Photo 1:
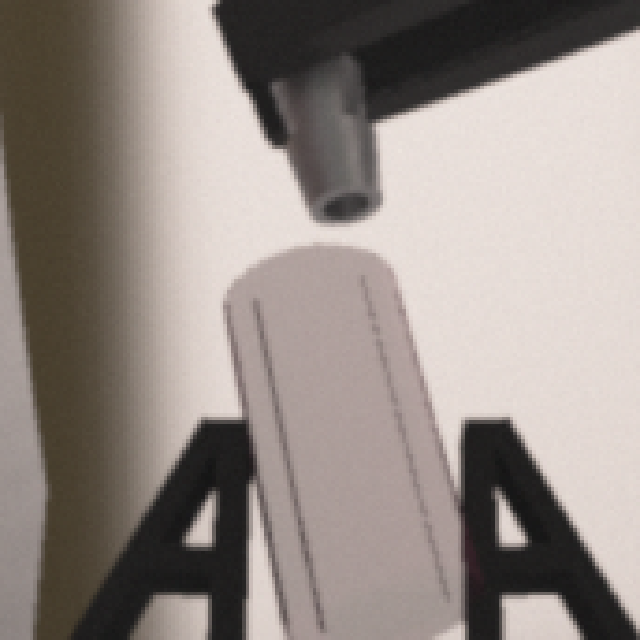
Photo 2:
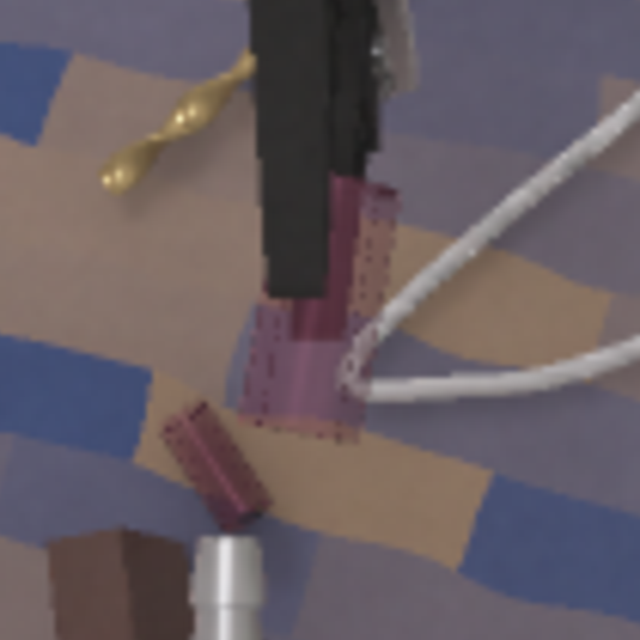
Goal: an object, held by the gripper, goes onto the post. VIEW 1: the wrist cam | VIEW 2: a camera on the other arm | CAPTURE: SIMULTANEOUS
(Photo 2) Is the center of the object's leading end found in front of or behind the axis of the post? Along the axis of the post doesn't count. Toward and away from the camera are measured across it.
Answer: Behind
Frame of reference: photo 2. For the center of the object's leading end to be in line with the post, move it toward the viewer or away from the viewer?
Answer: Toward
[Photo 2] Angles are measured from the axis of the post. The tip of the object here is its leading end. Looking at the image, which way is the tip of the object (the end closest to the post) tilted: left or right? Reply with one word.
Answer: left
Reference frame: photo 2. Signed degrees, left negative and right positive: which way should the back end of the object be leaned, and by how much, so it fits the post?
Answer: -9.6°
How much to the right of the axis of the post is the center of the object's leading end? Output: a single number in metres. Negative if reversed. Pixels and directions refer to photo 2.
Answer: 0.0073
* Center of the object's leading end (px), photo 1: (310, 296)
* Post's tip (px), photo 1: (346, 206)
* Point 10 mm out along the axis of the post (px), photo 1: (371, 309)
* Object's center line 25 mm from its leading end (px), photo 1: (376, 580)
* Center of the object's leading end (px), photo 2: (298, 432)
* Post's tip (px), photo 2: (229, 538)
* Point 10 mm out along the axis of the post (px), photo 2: (230, 442)
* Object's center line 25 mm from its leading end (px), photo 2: (337, 207)
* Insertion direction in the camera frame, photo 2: [-0.01, 0.99, -0.16]
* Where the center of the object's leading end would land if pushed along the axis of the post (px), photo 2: (297, 537)
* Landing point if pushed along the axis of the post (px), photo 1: (284, 176)
